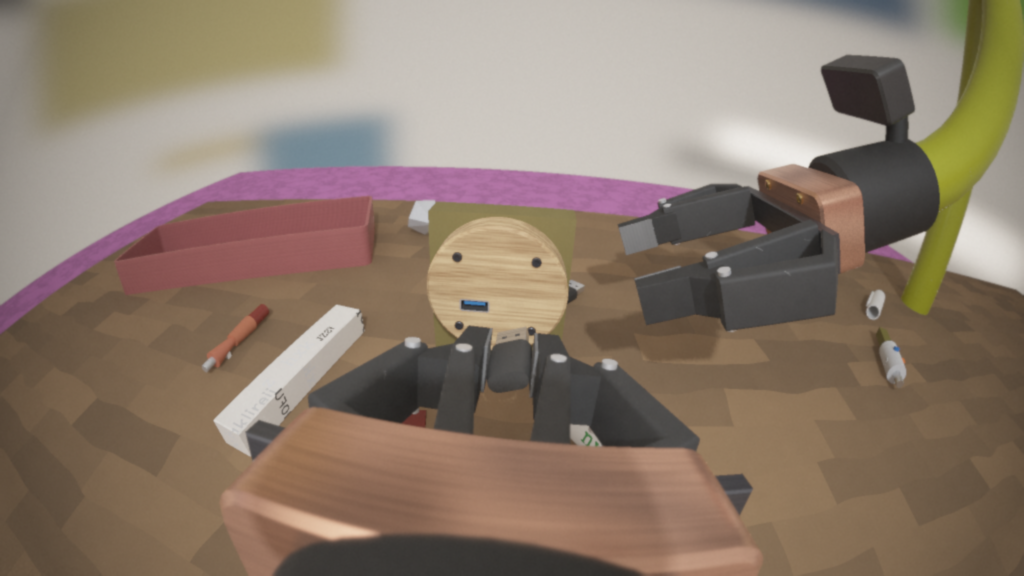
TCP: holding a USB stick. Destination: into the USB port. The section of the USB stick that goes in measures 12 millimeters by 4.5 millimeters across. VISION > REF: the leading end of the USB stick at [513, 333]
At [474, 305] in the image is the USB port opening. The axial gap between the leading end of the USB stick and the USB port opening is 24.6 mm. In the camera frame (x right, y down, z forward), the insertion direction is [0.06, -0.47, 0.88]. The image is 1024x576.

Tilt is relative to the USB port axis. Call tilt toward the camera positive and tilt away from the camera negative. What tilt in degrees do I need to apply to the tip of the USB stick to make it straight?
+5°
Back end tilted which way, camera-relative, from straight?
Toward the camera.
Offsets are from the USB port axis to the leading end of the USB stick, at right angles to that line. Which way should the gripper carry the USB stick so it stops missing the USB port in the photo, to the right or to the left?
It should carry it to the left.
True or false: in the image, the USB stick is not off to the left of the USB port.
True
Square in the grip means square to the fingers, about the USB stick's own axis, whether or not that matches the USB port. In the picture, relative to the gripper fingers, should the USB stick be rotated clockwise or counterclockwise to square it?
It should be rotated clockwise.
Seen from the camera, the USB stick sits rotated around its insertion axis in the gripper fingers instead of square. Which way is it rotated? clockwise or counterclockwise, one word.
counterclockwise
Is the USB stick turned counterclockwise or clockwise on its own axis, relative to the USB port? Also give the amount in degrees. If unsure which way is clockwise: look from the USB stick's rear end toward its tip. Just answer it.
counterclockwise, 18 degrees
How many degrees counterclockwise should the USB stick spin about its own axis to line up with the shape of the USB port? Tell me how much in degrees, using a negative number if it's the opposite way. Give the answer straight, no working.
-18
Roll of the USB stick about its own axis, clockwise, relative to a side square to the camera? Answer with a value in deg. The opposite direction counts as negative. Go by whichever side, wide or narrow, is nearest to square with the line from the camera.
-21
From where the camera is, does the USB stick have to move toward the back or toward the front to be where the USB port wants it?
back
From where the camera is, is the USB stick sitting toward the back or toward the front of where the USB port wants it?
front
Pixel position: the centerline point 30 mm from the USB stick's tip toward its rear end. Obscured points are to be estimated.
[508, 378]
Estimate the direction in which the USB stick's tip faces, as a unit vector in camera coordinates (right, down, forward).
[0.04, -0.39, 0.92]
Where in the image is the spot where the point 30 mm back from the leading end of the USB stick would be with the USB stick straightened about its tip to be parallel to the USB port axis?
[506, 384]
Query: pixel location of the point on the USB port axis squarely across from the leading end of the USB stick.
[465, 336]
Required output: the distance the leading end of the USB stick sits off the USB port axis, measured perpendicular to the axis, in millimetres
19.9 mm
